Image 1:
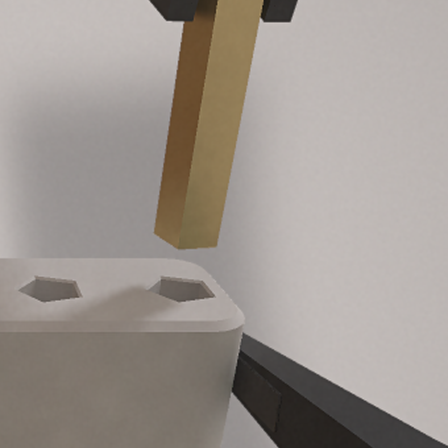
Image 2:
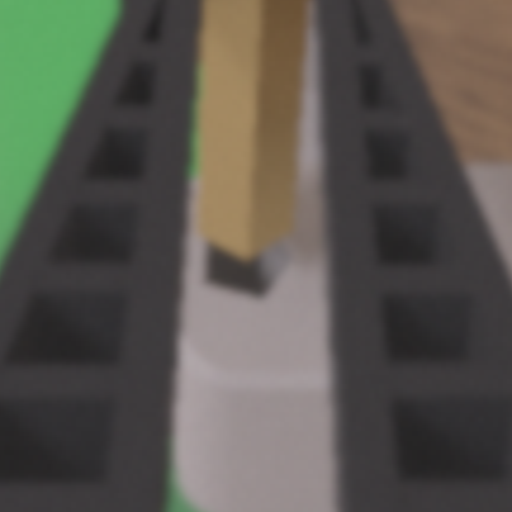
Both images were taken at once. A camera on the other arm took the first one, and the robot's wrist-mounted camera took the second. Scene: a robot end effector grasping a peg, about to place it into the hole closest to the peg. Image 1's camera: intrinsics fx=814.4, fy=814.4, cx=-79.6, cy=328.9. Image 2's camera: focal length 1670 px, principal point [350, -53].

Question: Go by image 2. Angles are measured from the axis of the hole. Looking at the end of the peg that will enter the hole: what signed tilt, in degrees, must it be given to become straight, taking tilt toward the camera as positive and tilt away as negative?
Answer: -7°
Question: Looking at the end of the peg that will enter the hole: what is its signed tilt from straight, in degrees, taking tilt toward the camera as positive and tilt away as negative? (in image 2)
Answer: 7°
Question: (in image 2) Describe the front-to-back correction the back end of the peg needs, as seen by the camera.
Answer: Leaning toward the camera
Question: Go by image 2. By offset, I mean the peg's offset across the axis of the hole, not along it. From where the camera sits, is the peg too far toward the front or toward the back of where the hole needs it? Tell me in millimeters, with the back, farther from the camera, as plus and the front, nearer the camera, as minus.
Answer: -1 mm
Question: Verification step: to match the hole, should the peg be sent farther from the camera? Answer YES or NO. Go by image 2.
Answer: YES
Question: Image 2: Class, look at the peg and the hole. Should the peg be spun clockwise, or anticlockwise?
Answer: anticlockwise
